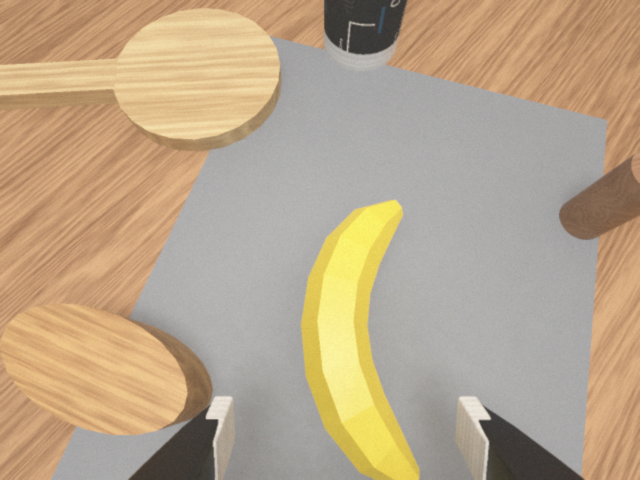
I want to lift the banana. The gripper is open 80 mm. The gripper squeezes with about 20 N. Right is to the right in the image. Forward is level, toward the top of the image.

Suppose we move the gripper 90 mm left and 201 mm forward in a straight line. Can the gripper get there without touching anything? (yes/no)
yes
